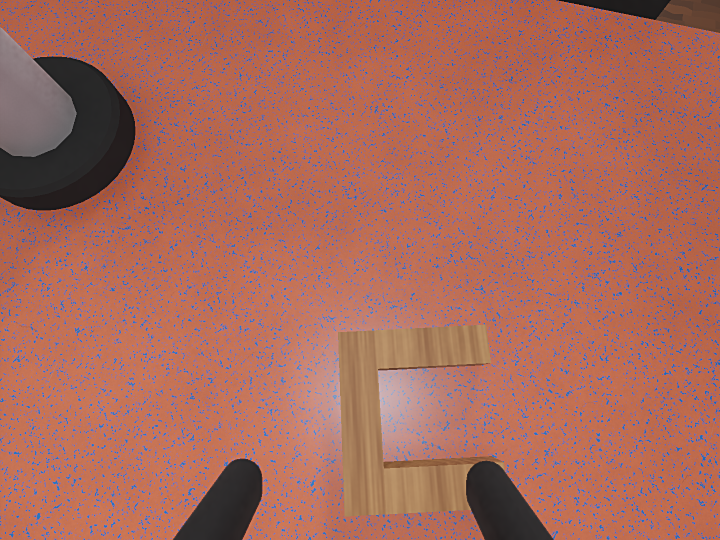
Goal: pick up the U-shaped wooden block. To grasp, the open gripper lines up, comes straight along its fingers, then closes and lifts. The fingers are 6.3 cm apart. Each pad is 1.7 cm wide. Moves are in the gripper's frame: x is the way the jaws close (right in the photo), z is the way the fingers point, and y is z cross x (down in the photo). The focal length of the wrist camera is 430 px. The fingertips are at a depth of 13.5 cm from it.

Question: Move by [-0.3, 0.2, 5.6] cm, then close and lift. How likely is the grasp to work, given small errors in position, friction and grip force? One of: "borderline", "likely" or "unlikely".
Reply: borderline
